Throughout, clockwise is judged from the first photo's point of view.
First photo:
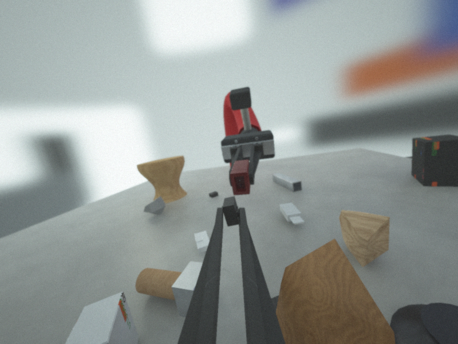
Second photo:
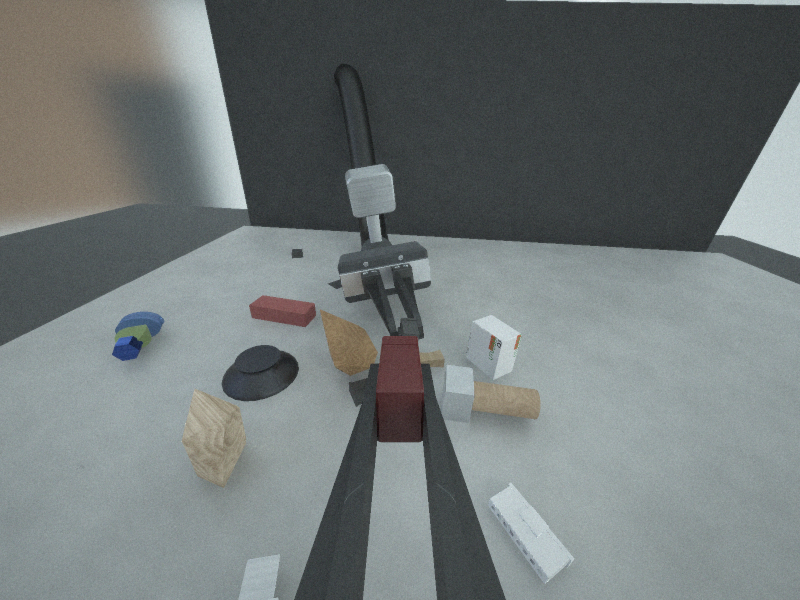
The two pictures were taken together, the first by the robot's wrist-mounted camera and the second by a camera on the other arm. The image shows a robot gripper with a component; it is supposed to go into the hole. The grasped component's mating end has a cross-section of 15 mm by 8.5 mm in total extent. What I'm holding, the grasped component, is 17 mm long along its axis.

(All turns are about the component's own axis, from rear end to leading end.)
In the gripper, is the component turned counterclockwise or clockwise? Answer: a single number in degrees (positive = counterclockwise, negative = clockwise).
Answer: 14.8
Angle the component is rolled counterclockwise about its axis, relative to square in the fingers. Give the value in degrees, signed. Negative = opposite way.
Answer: 14.8
